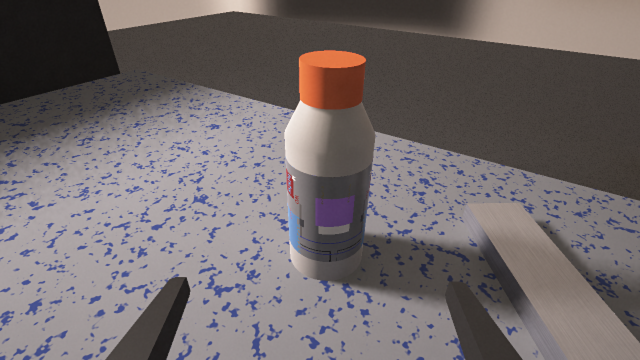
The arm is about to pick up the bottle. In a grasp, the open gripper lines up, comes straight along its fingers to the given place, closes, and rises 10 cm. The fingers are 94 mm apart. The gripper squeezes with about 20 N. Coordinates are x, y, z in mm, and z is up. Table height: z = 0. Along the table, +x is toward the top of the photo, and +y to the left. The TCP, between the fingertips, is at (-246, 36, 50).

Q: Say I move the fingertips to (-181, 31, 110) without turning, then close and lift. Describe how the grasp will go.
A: It's held firmly, and lifts cleanly.

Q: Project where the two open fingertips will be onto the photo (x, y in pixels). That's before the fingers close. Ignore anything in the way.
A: (218, 66) and (440, 69)

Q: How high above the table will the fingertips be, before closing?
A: 110 mm

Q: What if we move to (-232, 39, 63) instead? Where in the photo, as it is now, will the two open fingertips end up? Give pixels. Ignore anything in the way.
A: (184, 230) and (433, 234)

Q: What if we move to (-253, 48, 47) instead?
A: (149, 305) and (418, 310)
